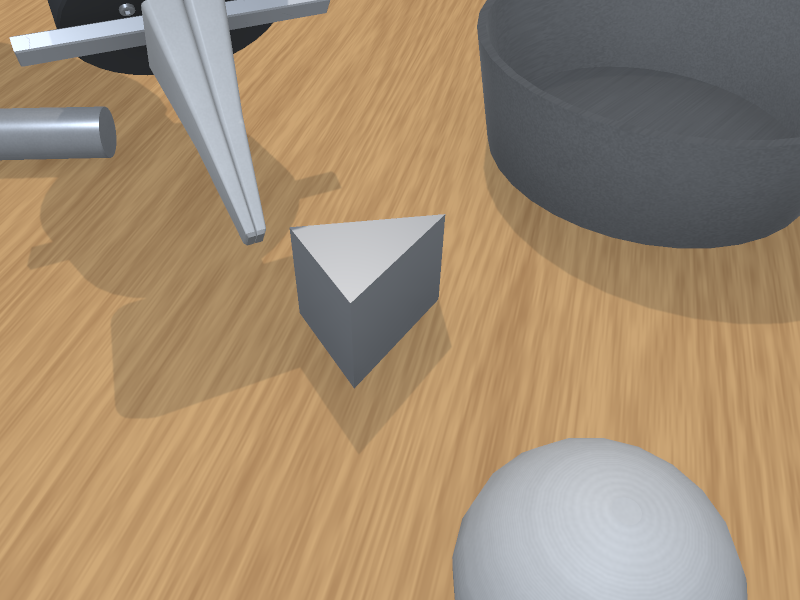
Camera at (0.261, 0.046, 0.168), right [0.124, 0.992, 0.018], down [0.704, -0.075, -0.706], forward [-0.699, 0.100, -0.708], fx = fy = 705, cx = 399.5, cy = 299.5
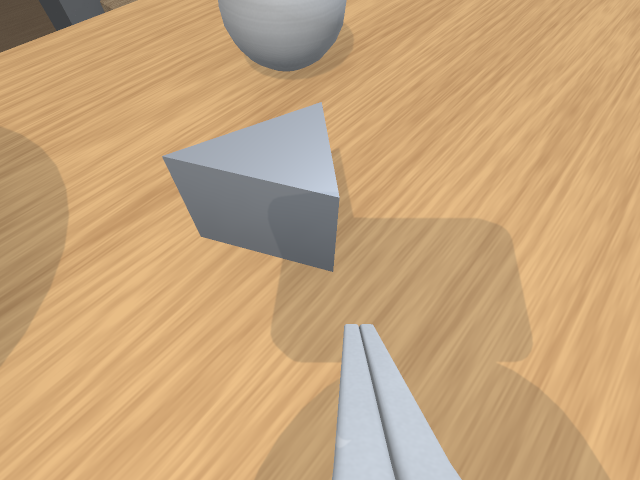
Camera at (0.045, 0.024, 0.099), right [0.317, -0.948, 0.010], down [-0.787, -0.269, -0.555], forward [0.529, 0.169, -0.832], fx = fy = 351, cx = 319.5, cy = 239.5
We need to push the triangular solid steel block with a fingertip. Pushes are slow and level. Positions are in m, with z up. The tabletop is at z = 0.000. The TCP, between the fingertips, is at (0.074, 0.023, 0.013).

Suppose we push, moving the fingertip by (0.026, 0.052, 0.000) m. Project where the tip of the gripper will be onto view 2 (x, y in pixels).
(218, 209)

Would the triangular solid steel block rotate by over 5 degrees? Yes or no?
Yes

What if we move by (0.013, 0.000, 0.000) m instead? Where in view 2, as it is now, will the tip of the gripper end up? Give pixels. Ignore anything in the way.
(370, 296)
